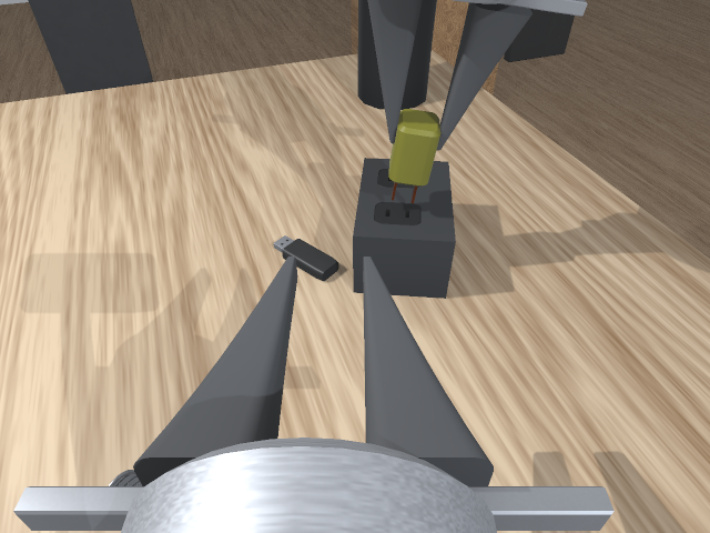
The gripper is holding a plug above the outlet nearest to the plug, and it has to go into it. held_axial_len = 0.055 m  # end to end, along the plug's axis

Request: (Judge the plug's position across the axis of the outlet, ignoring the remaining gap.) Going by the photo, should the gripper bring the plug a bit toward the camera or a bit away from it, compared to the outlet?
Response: A bit toward the camera, 5 mm.
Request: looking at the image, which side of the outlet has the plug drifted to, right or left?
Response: right
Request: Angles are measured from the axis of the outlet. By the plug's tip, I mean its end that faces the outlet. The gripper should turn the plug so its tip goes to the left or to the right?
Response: So the tip goes to the right.
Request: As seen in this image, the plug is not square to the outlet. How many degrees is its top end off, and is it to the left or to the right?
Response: 6.7 degrees, to the right
